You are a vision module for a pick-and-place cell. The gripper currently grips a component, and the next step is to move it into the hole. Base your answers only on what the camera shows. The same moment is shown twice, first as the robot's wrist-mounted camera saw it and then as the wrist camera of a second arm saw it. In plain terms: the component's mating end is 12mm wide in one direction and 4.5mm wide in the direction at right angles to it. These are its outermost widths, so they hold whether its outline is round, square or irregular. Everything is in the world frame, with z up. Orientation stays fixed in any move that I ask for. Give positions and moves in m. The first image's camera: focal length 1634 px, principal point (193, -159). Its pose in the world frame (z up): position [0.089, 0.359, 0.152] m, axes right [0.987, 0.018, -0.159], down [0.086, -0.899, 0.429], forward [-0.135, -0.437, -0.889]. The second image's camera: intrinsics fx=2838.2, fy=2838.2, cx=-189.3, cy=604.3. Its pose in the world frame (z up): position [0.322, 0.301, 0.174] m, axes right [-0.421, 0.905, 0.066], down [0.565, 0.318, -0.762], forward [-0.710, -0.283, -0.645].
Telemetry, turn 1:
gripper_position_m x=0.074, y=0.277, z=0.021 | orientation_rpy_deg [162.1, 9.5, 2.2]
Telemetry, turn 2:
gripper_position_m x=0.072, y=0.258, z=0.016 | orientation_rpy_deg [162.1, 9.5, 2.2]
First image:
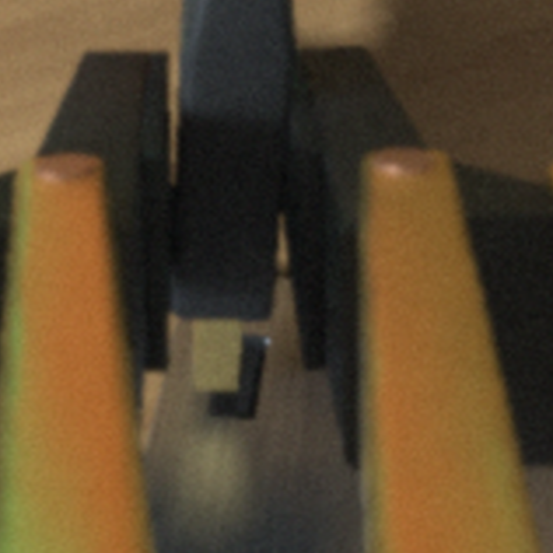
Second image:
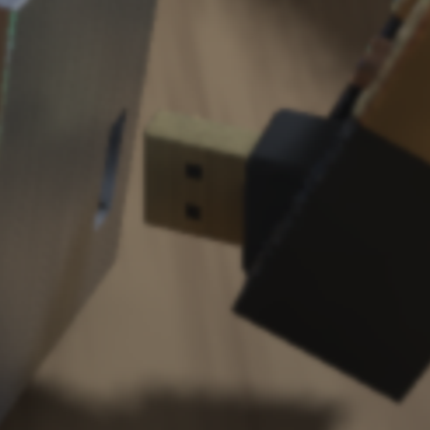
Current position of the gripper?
x=0.072, y=0.258, z=0.016

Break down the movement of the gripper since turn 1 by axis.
x=-0.002, y=-0.019, z=-0.005

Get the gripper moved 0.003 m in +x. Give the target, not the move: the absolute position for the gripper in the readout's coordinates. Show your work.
Now at x=0.072, y=0.258, z=0.016
Move by x=0.003, y=0.000, z=0.000
x: 0.072 + 0.003 = 0.075
y: 0.258 + 0.000 = 0.258
z: 0.016 + 0.000 = 0.016
Answer: x=0.075, y=0.258, z=0.016
